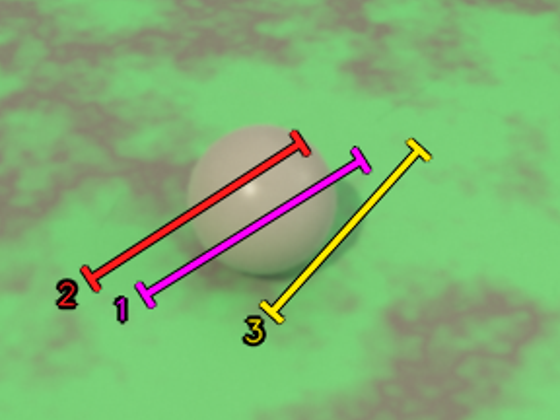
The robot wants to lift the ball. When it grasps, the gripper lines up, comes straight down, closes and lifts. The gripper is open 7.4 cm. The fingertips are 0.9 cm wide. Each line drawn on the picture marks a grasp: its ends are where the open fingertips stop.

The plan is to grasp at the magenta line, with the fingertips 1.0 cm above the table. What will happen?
It's held firmly, and lifts cleanly.
